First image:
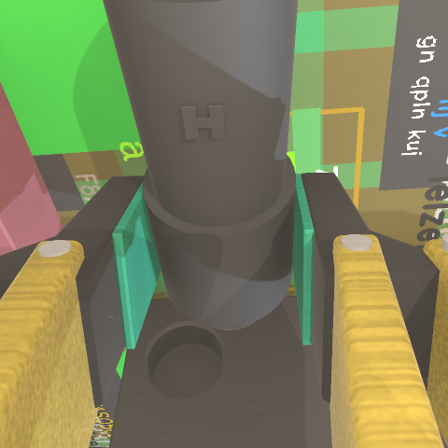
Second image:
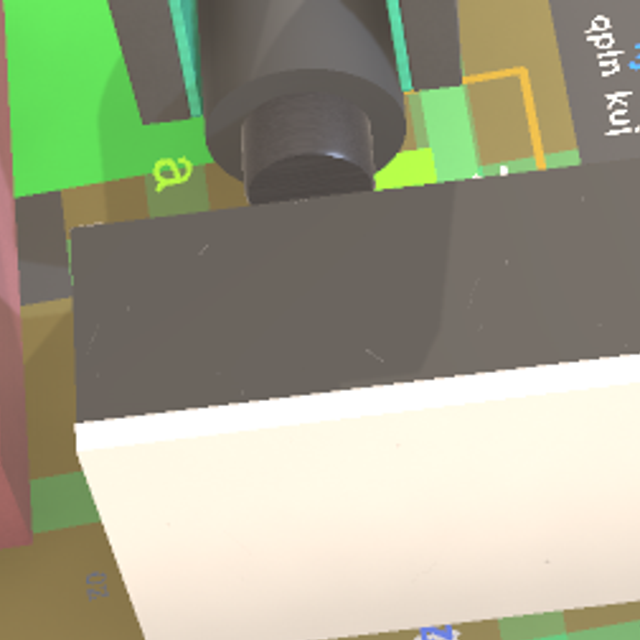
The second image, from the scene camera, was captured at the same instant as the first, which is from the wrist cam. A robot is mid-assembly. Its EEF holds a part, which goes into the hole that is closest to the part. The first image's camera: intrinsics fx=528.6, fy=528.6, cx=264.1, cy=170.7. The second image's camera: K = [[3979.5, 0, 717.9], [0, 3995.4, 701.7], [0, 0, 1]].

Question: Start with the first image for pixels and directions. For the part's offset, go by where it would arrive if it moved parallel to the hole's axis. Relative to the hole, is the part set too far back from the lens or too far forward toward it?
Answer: Too far back from the lens, 0.8 mm.
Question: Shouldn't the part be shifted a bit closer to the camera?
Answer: Yes
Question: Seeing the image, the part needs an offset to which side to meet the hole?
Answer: The left
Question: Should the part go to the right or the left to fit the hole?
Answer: It should go to the left.
